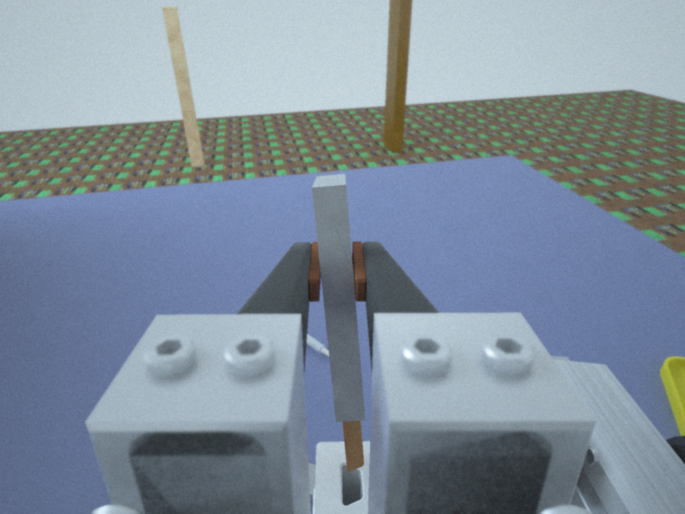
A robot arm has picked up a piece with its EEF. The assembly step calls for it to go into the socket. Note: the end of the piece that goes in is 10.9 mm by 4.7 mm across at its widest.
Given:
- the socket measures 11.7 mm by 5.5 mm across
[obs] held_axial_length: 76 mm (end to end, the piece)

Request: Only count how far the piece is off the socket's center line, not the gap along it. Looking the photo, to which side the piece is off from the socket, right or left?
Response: Right
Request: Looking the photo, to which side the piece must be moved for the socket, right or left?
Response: Left
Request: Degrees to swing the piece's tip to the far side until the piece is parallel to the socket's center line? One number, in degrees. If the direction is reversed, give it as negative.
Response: 11
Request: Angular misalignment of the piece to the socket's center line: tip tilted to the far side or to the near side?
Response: near side
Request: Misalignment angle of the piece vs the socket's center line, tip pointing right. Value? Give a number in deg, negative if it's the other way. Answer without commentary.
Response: 5
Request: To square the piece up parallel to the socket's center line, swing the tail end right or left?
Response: right
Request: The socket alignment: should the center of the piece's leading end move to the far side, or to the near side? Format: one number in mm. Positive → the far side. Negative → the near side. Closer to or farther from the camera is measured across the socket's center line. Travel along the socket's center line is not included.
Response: -4.5
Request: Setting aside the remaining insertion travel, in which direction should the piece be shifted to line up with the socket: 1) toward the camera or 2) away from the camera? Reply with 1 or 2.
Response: 1
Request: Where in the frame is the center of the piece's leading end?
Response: x=355, y=456
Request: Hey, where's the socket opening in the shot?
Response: x=352, y=483
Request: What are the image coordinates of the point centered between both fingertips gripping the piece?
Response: x=337, y=250
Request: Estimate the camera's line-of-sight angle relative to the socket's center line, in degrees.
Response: 34 deg
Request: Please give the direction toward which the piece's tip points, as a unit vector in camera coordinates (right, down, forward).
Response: [0.09, 0.96, 0.26]
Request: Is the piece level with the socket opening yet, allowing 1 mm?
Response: no
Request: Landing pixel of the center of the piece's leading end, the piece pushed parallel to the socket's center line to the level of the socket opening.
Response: x=354, y=468
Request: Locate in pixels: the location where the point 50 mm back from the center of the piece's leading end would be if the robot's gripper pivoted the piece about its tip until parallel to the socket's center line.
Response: x=357, y=306
